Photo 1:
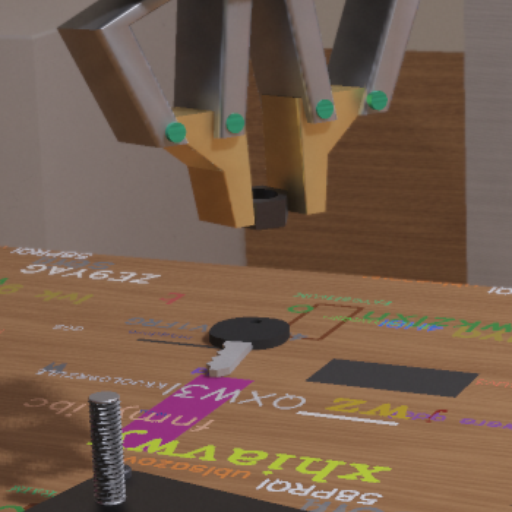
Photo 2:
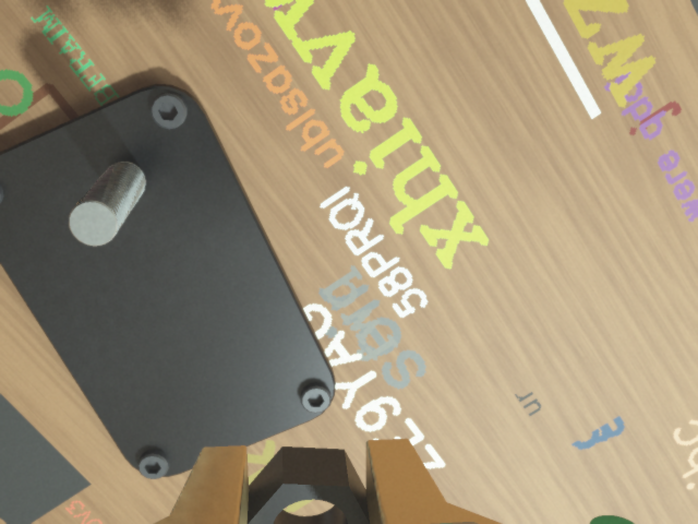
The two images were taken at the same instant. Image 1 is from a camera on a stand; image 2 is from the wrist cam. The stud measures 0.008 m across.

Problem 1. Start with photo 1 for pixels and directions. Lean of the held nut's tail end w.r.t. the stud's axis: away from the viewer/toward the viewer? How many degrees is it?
3 degrees toward
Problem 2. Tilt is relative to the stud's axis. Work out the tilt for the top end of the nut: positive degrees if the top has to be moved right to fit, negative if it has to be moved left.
-3°
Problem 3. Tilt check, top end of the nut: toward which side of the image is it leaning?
Right
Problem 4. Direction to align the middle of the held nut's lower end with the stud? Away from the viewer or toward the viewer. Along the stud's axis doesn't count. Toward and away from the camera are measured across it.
Away
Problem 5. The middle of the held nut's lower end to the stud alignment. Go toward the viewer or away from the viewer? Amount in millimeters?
2.7 mm away
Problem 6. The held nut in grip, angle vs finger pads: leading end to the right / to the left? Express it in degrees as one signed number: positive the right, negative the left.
-1
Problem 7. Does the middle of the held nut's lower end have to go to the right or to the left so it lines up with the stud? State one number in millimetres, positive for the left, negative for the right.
39.1
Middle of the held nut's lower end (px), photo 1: x=259, y=221
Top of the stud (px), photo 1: x=103, y=396
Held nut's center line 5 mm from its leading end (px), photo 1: x=259, y=201
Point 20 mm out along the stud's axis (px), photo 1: x=98, y=317
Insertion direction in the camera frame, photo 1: [0.05, 0.96, 0.26]
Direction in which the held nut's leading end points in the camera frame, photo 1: [0.00, 0.95, 0.32]
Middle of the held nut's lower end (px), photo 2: x=307, y=488
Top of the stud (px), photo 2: x=92, y=223
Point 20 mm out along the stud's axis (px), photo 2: x=58, y=269
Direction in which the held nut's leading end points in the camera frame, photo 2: [-0.09, -0.41, 0.91]
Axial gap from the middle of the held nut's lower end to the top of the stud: 42.1 mm
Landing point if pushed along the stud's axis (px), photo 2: x=302, y=335
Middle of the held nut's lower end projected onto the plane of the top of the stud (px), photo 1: x=266, y=391
